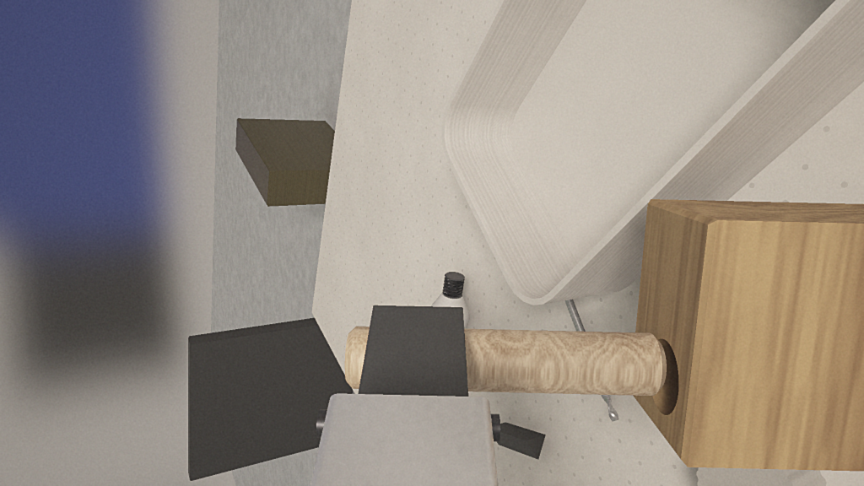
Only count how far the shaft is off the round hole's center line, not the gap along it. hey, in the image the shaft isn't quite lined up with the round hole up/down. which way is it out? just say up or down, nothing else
up
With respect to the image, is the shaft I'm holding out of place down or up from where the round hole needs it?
up
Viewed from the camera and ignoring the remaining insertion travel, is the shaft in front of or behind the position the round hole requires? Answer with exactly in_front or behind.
behind
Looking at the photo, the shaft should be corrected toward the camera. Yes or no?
Yes
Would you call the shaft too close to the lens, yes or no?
No
